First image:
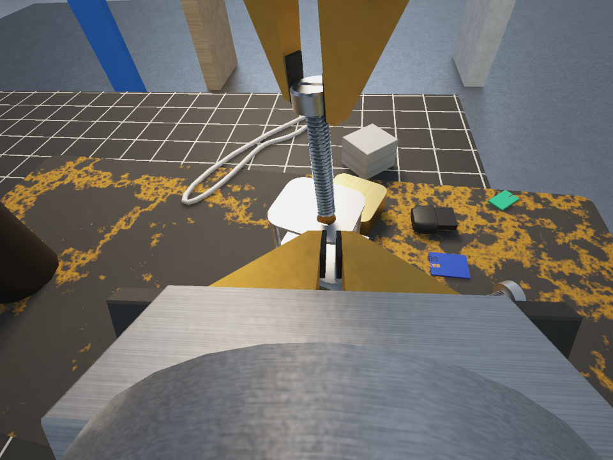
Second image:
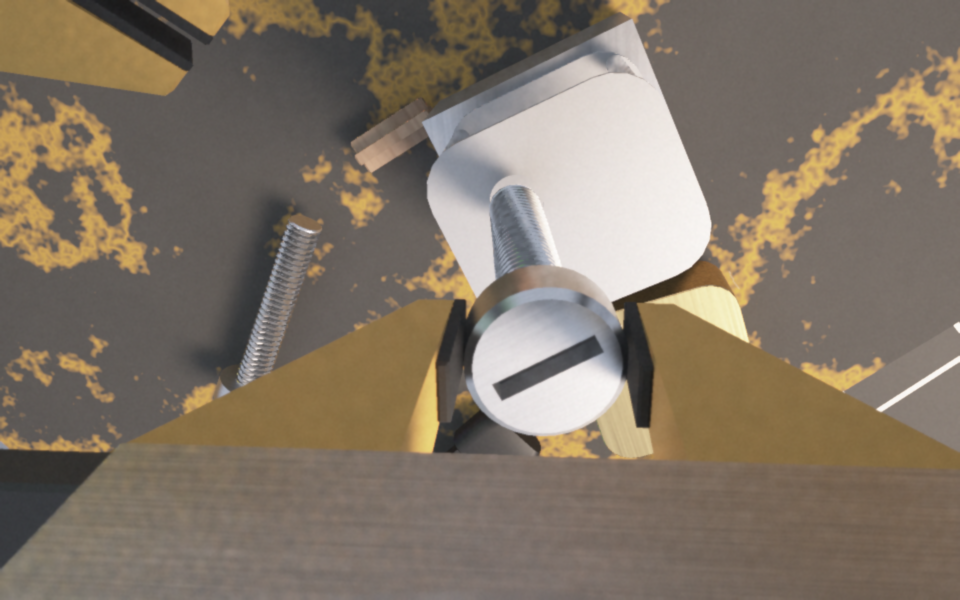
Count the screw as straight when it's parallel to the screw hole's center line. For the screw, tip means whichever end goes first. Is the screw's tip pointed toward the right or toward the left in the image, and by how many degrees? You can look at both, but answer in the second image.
Toward the left, 6°

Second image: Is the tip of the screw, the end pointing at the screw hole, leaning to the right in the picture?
No
